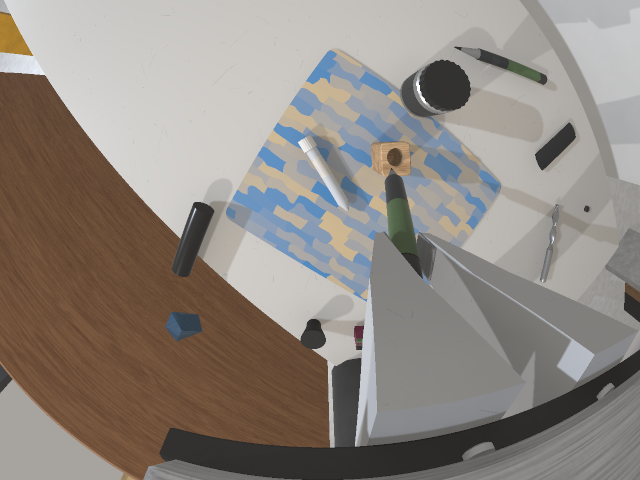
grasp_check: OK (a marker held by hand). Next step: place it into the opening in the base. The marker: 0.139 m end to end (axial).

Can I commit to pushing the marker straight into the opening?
Not yet. Swing the marker's tail end 17° toward the top of the picture and 6° away from the viewer, pivoting on its leading end. Shift the marker 11 mm toward the top of the picture and 2 mm away from the viewer. Then guide it straight in.
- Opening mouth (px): (395, 157)
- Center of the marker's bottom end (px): (391, 168)
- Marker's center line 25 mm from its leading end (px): (393, 180)
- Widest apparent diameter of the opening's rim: 18 px
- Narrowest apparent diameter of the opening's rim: 18 px
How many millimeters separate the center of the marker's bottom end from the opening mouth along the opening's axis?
Can't tell exactly at this size: roughly 0 to 25 mm. A closer look would settle it.
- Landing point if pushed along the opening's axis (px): (390, 168)
